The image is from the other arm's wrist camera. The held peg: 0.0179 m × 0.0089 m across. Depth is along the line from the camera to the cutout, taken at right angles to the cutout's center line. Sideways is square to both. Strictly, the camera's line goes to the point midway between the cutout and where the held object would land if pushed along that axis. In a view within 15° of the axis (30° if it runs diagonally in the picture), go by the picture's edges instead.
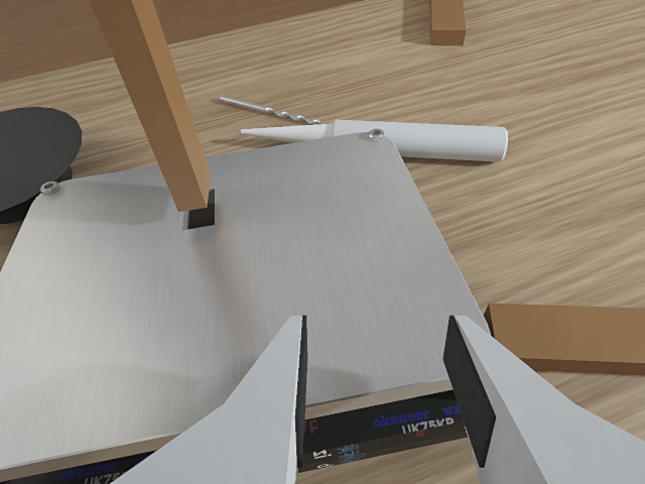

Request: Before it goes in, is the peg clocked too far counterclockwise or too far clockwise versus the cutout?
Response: clockwise
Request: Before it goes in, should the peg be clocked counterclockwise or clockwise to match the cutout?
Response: counterclockwise
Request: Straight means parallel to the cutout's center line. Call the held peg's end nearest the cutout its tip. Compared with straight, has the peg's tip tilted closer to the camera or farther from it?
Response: Closer to the camera.
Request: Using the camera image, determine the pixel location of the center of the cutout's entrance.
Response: (199, 208)
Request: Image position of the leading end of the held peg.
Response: (195, 192)
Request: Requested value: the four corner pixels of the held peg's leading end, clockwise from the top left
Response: (185, 179), (210, 175), (206, 207), (178, 211)
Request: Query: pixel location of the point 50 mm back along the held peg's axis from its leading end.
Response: (136, 35)
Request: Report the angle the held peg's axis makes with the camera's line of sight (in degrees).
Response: 57°
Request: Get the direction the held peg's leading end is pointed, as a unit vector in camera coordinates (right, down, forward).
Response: [0.11, 0.73, 0.68]
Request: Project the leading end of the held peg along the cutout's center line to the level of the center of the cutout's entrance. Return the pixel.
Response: (200, 208)
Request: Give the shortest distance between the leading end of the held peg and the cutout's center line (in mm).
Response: 0.5 mm
